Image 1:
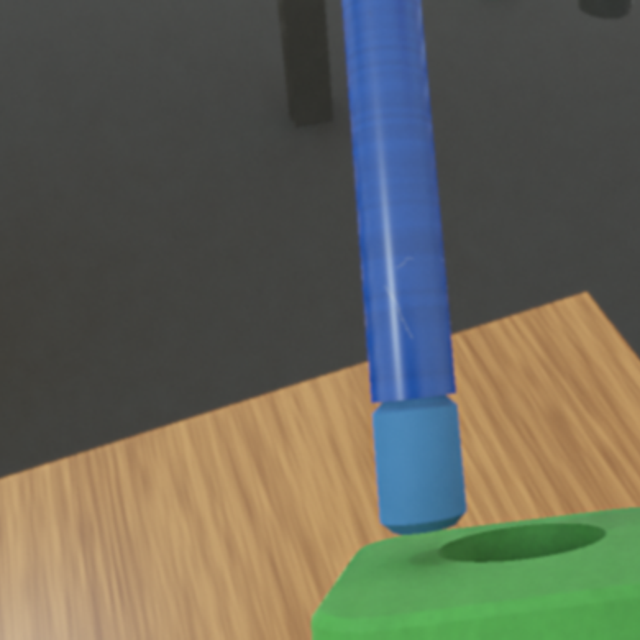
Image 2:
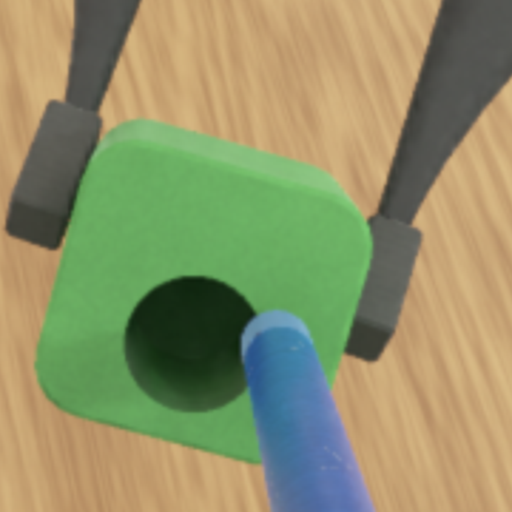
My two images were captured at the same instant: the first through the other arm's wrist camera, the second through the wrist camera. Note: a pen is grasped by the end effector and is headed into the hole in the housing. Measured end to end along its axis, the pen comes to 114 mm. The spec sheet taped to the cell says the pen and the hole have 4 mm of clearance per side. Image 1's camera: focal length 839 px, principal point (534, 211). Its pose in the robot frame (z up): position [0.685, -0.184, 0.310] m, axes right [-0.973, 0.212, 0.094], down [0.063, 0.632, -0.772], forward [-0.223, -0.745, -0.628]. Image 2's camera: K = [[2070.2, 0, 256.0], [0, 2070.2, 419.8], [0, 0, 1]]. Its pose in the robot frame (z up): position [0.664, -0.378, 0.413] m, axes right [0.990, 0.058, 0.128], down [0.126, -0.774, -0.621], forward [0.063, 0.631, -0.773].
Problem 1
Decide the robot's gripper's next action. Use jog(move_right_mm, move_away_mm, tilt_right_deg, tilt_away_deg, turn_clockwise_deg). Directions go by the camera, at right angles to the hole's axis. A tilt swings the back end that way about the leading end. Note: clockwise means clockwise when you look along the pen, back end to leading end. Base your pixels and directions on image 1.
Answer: jog(8.7, 2.9, 0, 0, 0)
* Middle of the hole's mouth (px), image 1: (522, 541)
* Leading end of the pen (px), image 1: (424, 527)
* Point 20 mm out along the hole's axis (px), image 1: (501, 326)
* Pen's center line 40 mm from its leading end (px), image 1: (390, 102)
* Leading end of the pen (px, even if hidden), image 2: (275, 343)
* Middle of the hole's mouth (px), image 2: (193, 344)
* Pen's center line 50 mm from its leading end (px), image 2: (303, 444)
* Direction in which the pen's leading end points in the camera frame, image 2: [-0.04, -0.21, 0.98]
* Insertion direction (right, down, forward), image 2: [-0.04, -0.21, 0.98]
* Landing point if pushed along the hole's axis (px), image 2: (274, 339)
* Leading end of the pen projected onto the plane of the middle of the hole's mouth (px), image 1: (427, 559)
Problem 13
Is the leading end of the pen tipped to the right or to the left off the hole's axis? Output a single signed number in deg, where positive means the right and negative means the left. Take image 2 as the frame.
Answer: -0.2
